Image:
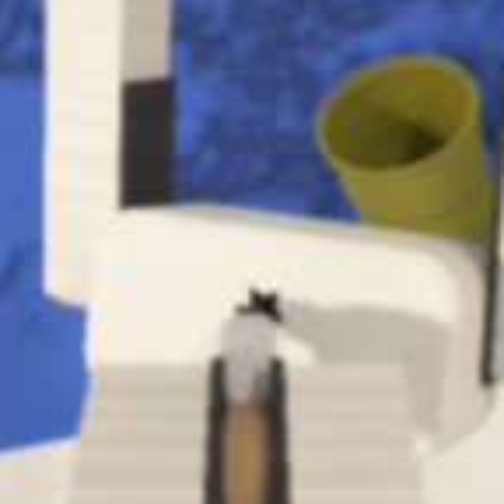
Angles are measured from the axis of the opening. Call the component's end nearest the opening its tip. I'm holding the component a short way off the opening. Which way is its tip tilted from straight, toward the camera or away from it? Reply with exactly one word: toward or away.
away
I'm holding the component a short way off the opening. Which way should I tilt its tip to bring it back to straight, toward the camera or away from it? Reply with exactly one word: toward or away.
toward
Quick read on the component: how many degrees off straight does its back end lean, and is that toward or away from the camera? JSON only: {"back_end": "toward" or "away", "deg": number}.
{"back_end": "toward", "deg": 21.1}
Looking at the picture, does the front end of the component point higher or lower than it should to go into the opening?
higher
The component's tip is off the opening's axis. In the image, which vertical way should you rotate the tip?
Down
